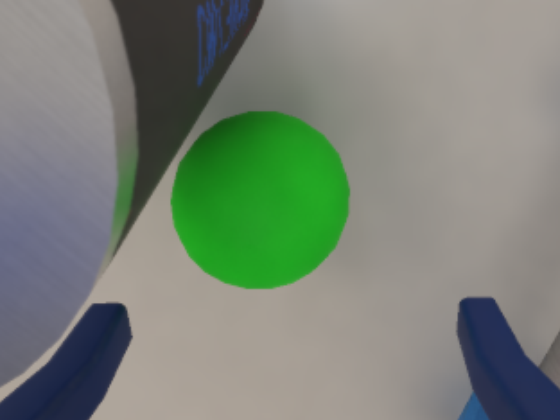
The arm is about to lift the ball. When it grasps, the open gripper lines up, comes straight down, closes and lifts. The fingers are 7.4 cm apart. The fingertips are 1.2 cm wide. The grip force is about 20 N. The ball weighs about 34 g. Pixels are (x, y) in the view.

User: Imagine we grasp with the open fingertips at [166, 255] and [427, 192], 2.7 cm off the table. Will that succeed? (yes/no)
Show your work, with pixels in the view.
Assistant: Way in: clear.
The fingers overlap it by 2.0 cm from their tips.
Width at the pads: 4.4 cm
Once gripped, the pads press on it about 20° from head-on.
Weight: about 34 g
Center of mass: [262, 197], 0.8 cm horizontally from the middle of where it's gripped
The pads can hold that.
Answer: yes
